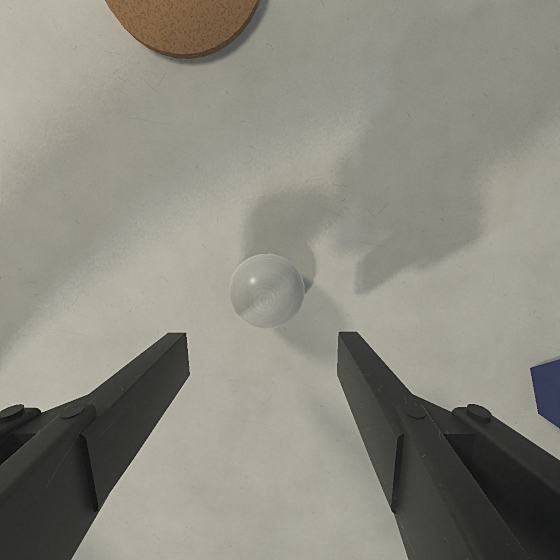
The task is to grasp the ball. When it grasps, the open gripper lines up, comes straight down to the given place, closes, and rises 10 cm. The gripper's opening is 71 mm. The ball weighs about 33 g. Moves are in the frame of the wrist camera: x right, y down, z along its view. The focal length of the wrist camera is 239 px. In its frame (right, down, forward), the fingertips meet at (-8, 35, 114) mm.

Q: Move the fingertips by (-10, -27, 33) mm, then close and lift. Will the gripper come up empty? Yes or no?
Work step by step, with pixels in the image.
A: Open fingertips: (192, 293) and (308, 292)
Their height above the table: 29 mm
Way in: clear.
The fingers overlap it by 19 mm from their tips.
Width at the pads: 45 mm
Once gripped, the pads press on it about 10° from head-on.
Weight: about 33 g
Center of mass: (267, 290), 1 mm horizontally from the middle of where it's gripped
The pads can hold that.
Answer: No

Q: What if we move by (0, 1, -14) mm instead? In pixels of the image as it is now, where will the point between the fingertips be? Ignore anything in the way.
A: (260, 365)

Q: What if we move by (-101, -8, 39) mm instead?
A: (107, 323)

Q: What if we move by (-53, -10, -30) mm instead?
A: (107, 351)

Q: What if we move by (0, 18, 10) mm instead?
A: (264, 383)
